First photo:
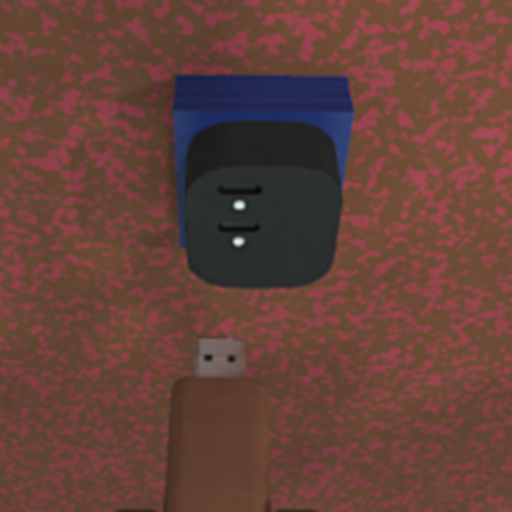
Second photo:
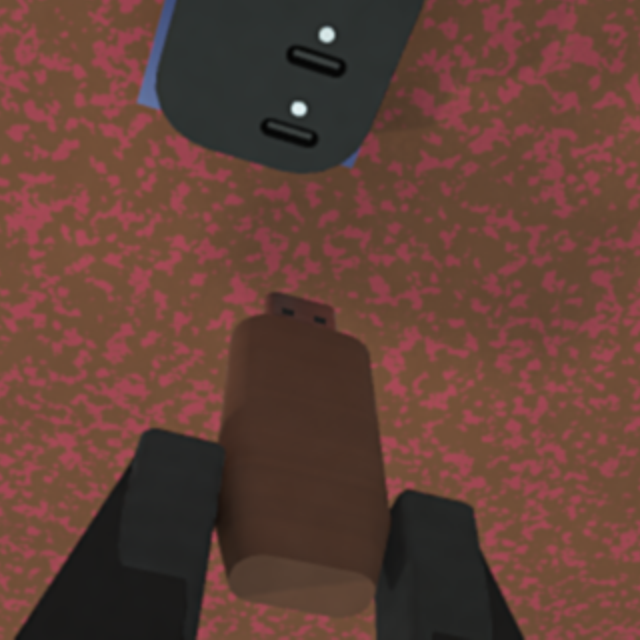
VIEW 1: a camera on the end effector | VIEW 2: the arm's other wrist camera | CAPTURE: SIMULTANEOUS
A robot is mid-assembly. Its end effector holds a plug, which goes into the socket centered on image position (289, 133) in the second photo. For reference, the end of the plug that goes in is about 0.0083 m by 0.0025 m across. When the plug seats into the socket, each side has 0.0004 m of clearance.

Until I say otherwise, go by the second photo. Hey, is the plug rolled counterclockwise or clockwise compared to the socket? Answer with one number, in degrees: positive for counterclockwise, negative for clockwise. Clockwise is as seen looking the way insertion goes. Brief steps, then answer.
Across its leading end, its midline runs from [265, 296] to [334, 314]
Matched to the socket, that would run from [265, 296] to [334, 314]
So it's rolled about 0°
So: 0
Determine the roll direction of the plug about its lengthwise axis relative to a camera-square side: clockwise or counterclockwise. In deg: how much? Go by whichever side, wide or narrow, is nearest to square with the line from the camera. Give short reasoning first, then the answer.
Across its leading end, its midline runs from [265, 296] to [334, 314]
Square to the camera, that would run from [263, 306] to [336, 305]
So it's rolled about 19° clockwise
So: Clockwise, 19°
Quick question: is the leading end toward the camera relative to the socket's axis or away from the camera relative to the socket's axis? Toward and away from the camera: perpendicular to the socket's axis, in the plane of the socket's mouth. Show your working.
The second photo: leading end at [299, 305], socket at [289, 133]
The first photo: leading end at [220, 340], socket at [239, 190]
Let g be the gap along the axis, d the offset away from the second photo's camera, and s the offset to the right in the second photo
s ≈ 2.8 mm
In the second photo it looks 19.2 mm out along the axis: 0.48 g + 0.88 d - 0.02 s = 19.2
In the first photo it looks 23.5 mm out along the axis: 0.79 g - 0.6 d + 0.14 s = 23.5
Solving: g = 32.4 mm, d = 4.2 mm
So: Away
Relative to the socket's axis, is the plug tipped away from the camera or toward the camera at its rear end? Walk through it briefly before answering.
If it were straight, the plug would be seen about 41° from end-on
It's seen about 38° from end-on
Its rear end leans 41 - 38 = 3° toward the camera, so its leading end points away from the camera
So: Toward
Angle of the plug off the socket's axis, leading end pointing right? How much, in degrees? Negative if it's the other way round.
-2
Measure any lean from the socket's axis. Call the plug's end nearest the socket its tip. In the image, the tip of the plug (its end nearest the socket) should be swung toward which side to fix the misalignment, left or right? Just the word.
right
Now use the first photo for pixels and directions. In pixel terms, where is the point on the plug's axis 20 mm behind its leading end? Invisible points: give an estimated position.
[217, 482]
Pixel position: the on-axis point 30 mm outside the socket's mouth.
[242, 336]
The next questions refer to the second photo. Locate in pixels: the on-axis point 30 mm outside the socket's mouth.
[278, 259]
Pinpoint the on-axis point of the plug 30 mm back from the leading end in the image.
[302, 552]
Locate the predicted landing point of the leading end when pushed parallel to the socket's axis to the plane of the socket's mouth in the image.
[306, 159]
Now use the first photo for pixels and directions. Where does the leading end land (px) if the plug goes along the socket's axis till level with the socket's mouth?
[220, 179]
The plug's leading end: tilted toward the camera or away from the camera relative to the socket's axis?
Toward
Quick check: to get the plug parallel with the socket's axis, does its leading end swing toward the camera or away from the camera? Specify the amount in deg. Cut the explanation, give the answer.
Away, 4°
